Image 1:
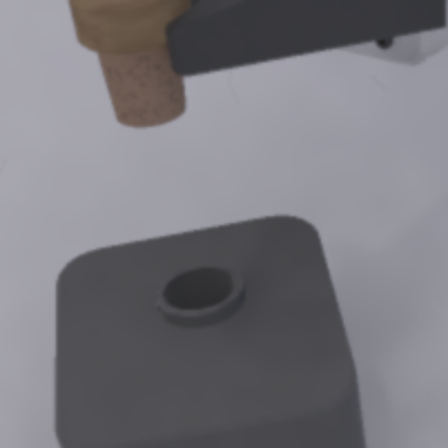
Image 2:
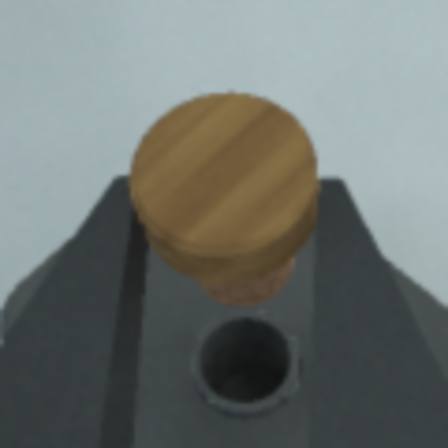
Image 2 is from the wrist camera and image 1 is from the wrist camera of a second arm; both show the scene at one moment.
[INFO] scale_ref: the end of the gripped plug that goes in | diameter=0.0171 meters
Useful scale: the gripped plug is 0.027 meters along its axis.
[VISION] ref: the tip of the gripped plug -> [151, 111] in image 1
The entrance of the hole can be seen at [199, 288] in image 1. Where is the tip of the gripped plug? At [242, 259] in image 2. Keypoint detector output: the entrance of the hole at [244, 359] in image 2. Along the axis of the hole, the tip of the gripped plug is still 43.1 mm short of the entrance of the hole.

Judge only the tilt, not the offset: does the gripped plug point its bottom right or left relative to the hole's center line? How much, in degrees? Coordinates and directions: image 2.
1° right
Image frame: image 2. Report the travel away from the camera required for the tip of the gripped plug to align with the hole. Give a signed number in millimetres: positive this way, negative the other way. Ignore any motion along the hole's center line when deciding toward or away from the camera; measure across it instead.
2
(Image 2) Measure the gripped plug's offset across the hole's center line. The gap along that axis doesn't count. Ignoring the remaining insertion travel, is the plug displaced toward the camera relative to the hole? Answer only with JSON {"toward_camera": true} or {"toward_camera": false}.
{"toward_camera": true}
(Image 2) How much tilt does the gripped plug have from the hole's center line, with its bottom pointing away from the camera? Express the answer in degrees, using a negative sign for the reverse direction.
2
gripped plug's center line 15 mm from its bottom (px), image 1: [137, 41]
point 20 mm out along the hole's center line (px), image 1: [182, 214]
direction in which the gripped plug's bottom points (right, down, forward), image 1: [0.10, 0.72, 0.69]
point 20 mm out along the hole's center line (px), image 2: [233, 315]
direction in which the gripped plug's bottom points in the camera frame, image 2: [-0.01, 0.49, 0.87]
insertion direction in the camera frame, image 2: [-0.01, 0.53, 0.85]
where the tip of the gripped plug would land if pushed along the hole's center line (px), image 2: [266, 366]
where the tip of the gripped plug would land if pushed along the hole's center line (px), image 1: [190, 281]
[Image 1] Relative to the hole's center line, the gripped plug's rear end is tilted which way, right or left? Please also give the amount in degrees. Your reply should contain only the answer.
2° right
